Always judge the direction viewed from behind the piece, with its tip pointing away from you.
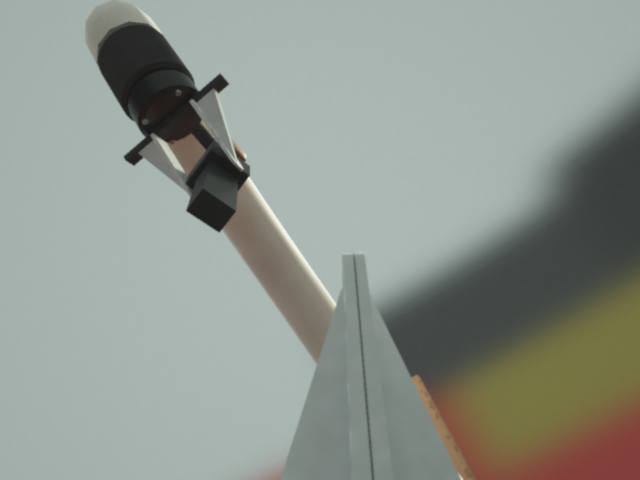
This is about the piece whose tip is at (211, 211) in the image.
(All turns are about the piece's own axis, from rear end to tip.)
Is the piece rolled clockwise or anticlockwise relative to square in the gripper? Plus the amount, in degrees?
clockwise, 13°
